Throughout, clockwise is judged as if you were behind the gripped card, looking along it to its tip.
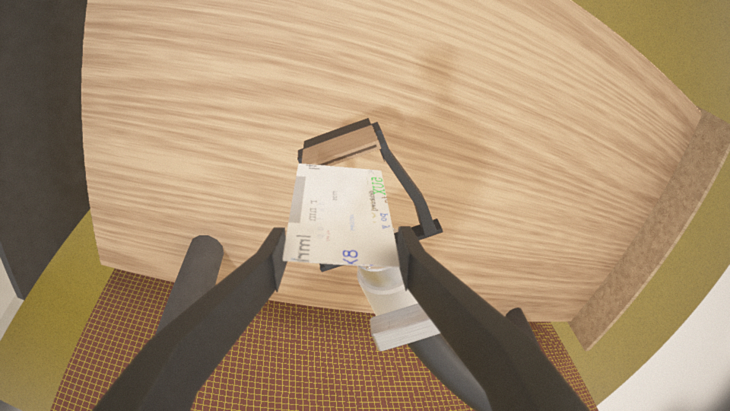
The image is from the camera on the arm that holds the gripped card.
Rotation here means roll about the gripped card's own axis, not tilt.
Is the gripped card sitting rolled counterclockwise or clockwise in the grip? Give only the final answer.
clockwise
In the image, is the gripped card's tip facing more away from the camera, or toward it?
away
